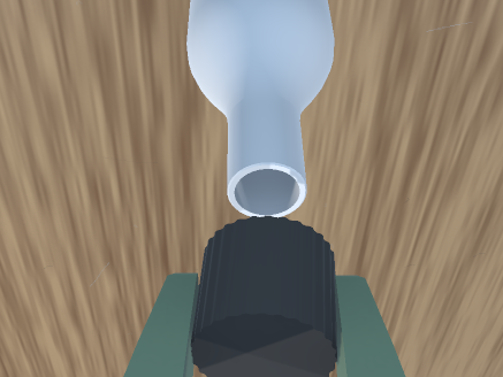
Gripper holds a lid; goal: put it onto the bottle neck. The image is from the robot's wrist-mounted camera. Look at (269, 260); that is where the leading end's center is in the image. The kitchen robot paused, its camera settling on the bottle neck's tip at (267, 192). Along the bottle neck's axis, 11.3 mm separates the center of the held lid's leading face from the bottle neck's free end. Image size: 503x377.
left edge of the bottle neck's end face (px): (227, 194)
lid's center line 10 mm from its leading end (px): (265, 326)
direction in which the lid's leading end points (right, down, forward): [0.06, -0.67, 0.74]
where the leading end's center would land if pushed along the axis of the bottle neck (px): (266, 197)
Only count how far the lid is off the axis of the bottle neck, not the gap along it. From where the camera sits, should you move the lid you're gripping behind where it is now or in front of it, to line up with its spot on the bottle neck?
In front
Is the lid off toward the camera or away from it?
away
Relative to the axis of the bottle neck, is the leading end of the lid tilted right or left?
right
